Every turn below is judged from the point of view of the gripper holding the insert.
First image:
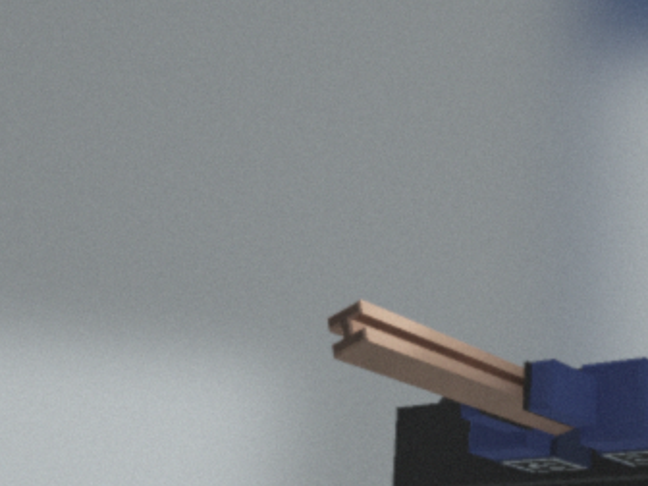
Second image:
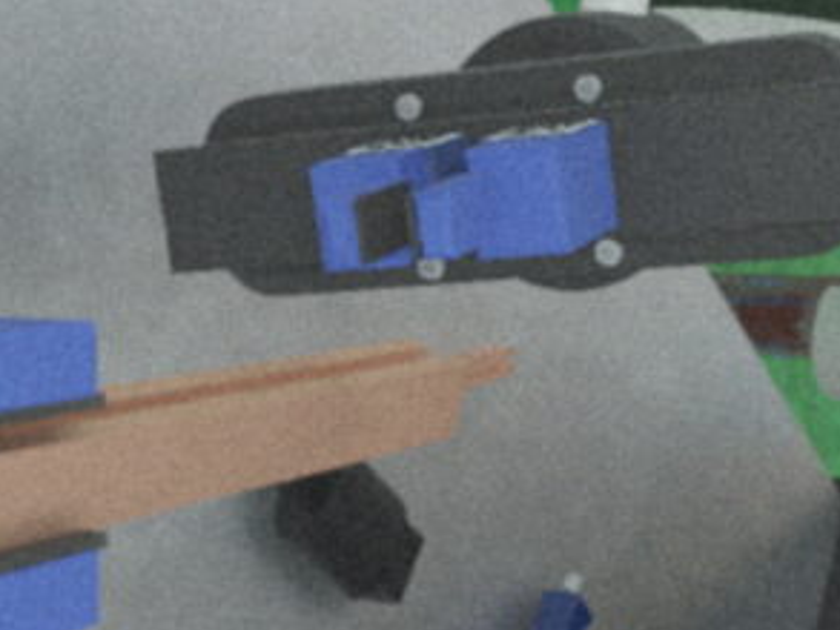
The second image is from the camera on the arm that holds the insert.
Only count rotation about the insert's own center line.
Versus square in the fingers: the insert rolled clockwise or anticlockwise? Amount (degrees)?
clockwise, 17 deg

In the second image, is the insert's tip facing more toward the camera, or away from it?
away
